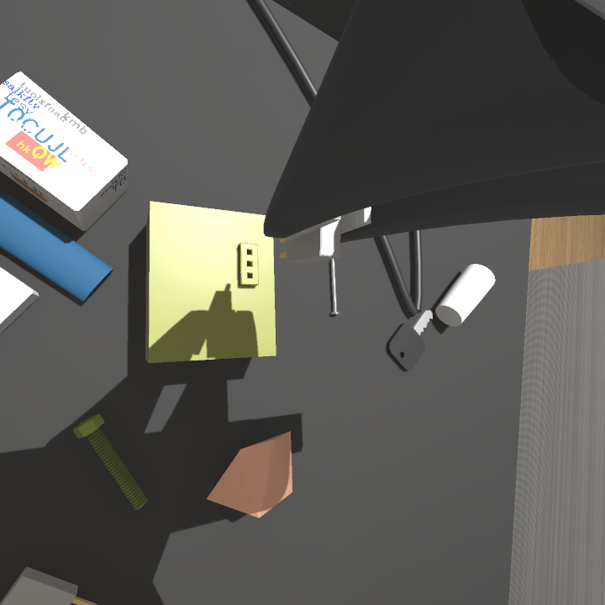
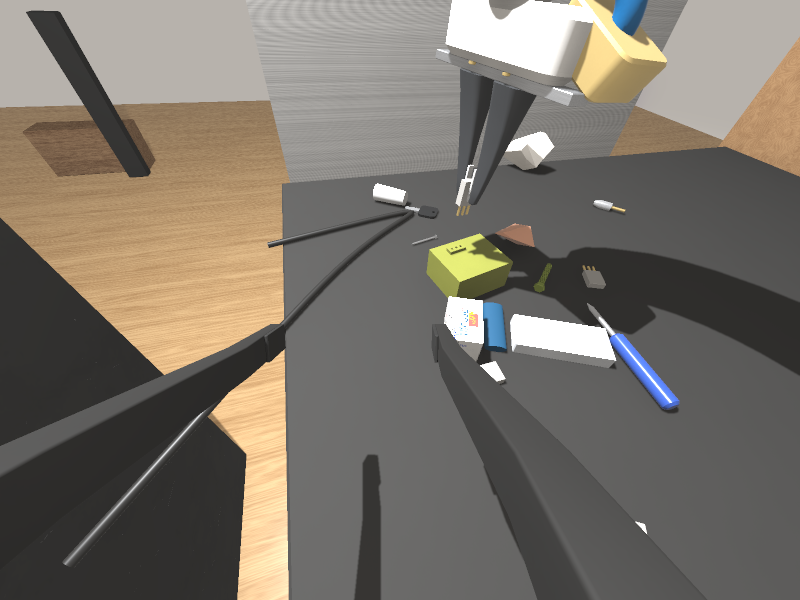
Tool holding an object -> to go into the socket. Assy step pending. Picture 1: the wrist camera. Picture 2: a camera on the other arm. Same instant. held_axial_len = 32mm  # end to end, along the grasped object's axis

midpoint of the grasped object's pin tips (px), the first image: (282, 240)
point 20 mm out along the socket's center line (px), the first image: (265, 253)
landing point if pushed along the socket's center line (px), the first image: (249, 261)
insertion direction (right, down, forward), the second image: [-0.05, 0.69, 0.72]
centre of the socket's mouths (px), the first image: (249, 263)
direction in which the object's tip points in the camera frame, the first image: [-0.45, -0.02, 0.89]
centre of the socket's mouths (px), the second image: (456, 247)
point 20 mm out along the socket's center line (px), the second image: (459, 229)

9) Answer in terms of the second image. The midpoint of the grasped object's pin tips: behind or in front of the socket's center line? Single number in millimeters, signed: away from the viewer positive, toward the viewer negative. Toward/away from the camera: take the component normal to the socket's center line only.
-1

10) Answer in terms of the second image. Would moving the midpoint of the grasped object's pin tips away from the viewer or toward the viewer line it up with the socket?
away
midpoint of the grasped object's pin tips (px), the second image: (462, 214)
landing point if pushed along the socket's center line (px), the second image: (455, 247)

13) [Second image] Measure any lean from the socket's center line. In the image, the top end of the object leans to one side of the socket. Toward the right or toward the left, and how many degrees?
Toward the right, 4°

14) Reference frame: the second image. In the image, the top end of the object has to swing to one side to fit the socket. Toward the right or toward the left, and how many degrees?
Toward the left, 4°

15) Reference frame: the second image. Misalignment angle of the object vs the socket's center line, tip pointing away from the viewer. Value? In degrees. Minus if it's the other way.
-5
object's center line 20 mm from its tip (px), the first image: (310, 231)
